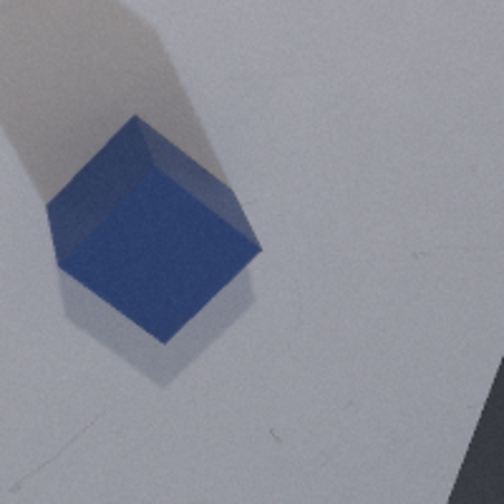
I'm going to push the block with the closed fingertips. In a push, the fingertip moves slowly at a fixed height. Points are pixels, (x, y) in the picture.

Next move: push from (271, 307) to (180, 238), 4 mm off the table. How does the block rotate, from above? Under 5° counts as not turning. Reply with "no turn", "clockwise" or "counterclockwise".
no turn
